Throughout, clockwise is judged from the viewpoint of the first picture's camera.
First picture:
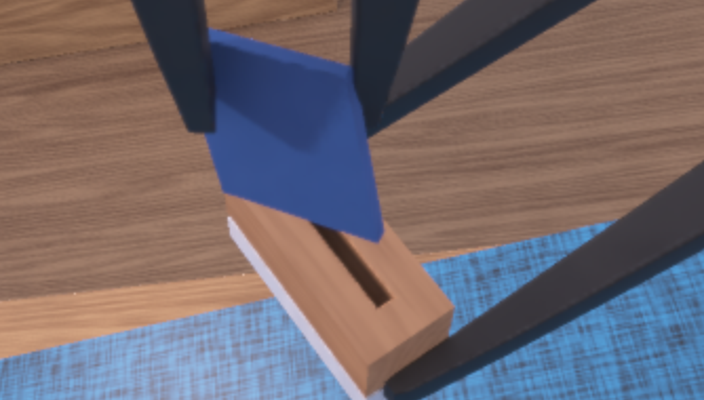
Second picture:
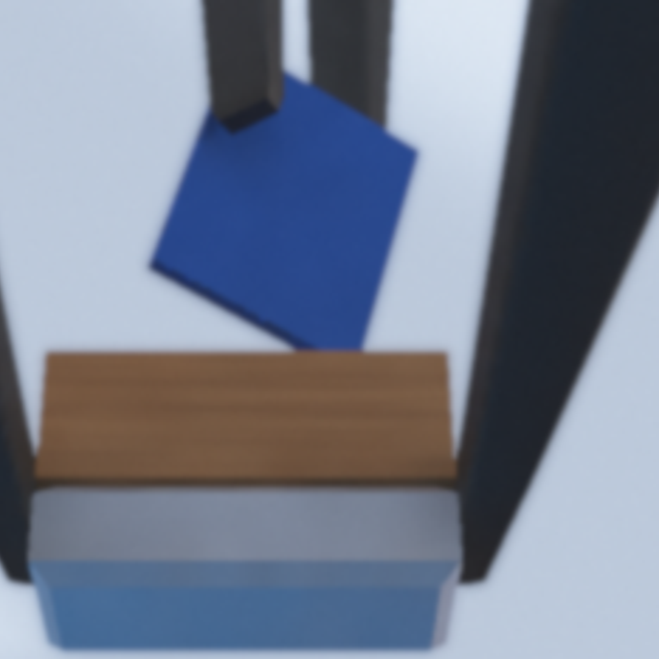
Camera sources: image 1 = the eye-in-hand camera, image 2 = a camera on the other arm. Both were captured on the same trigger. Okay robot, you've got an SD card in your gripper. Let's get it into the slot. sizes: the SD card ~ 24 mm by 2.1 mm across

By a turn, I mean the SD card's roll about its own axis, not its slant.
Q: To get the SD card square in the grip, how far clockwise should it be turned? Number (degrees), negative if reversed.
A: -29
